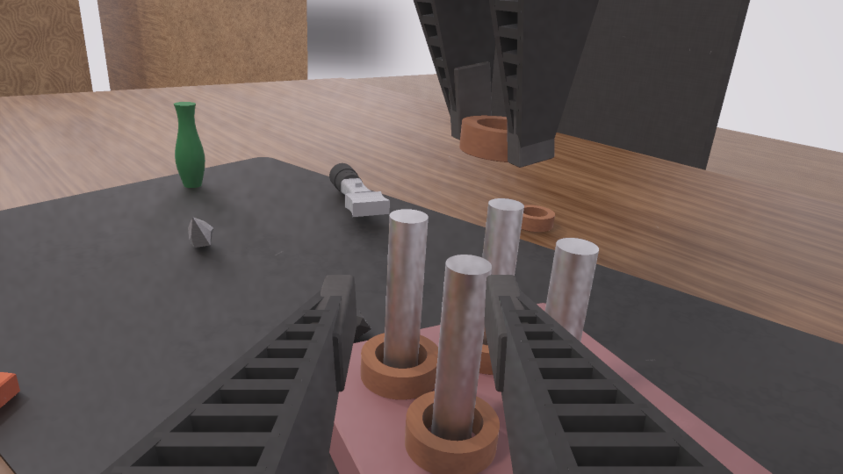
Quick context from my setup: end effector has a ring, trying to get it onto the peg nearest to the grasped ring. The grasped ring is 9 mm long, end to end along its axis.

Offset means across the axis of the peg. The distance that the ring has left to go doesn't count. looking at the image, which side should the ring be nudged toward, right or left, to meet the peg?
right

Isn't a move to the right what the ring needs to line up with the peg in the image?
Yes

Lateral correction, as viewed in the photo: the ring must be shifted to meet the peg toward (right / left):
Right

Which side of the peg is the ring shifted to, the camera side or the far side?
The far side, 4.6 mm.
